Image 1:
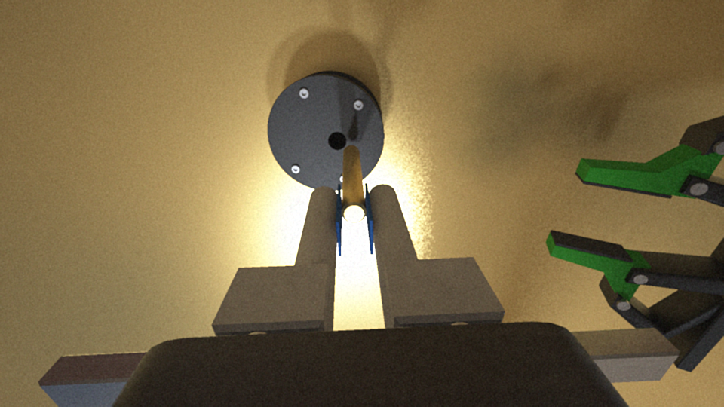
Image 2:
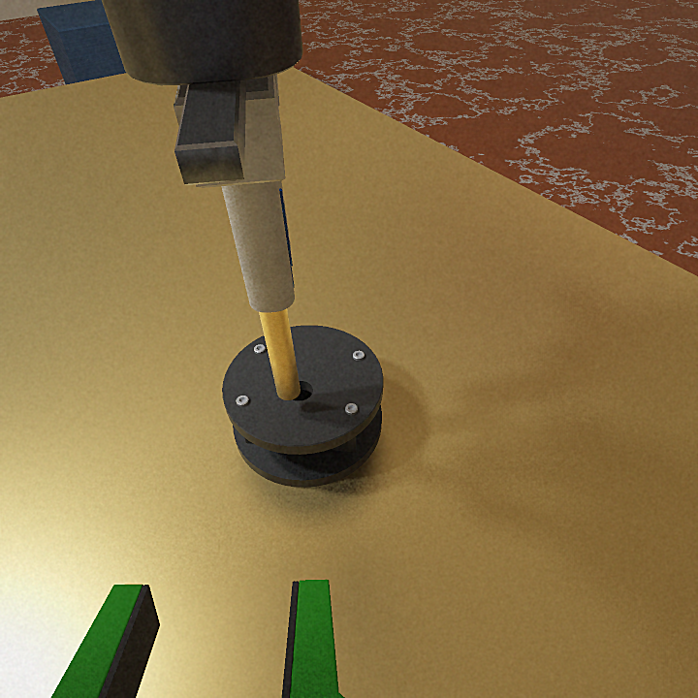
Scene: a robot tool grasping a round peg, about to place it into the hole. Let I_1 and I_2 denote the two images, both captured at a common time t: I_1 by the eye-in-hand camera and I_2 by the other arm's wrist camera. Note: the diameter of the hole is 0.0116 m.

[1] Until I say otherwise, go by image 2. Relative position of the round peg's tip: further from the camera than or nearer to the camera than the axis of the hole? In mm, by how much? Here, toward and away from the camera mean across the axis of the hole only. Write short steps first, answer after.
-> Image 2: tip at (289, 392), hole at (299, 390)
Image 1: tip at (351, 152), hole at (337, 141)
Let g be the gap along the axis, d the offset away from image 2's camera, and s the offset to the right in image 2
s ≈ -4.6 mm
In image 2 it looks 0.0 mm out along the axis: 0.65 g + 0.76 d + 0.01 s = 0.0
In image 1 it looks 9.9 mm across the axis (right is positive): -0.9 d - 0.45 s = 9.9
Solving: g = 10.2 mm, d = -8.7 mm
=> 8.7 mm nearer
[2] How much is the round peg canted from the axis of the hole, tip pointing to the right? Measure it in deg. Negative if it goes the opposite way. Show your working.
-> Tip at (289, 392)
30 mm back along its center line: (279, 344)
If it were straight, that would be at (280, 340)
The difference has a component of 1.6 px to the left
At about 2.74 px/mm, that's 1.6 / 2.74 = 0.6 mm
Its rear end leans asin(0.6 / 30) = 1° that way, so its tip points to the right
=> 1
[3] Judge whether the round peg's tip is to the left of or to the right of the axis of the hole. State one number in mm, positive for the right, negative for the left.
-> -4.6
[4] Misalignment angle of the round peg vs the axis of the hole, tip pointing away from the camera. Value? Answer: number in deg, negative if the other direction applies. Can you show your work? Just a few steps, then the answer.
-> If it were straight, the round peg would be seen about 41° from end-on
It's seen about 37° from end-on
Its rear end leans 41 - 37 = 4° nearer to the camera, so its tip points further from the camera
=> 4
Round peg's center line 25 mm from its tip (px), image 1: (351, 168)
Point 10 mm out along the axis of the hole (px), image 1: (335, 145)
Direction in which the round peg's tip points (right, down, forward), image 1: [-0.03, -0.48, 0.88]
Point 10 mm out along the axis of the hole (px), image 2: (297, 375)
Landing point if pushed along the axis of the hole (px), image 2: (291, 407)
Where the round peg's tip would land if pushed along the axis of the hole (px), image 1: (352, 147)
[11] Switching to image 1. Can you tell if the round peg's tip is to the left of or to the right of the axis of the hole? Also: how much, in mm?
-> 9.9 mm right
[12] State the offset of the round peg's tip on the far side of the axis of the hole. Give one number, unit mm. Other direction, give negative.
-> 1.1
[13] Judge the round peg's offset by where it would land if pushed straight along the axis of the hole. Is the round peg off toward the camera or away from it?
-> away
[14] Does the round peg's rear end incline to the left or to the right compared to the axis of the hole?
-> Right
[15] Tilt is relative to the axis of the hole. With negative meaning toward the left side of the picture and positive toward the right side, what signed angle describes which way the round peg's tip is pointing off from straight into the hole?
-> -4°
